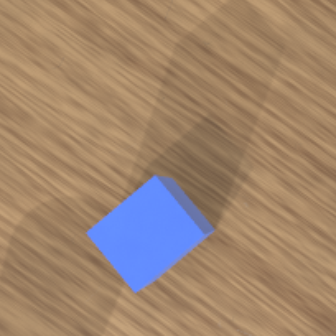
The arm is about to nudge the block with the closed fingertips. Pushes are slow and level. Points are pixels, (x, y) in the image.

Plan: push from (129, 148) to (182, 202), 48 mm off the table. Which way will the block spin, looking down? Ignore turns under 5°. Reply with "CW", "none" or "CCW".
CW
